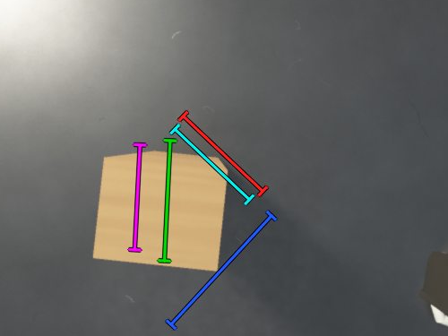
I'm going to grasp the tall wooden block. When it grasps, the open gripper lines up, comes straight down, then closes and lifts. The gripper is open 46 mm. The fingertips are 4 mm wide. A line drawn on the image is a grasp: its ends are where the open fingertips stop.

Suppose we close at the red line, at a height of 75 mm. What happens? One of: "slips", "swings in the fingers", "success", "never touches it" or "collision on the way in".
slips
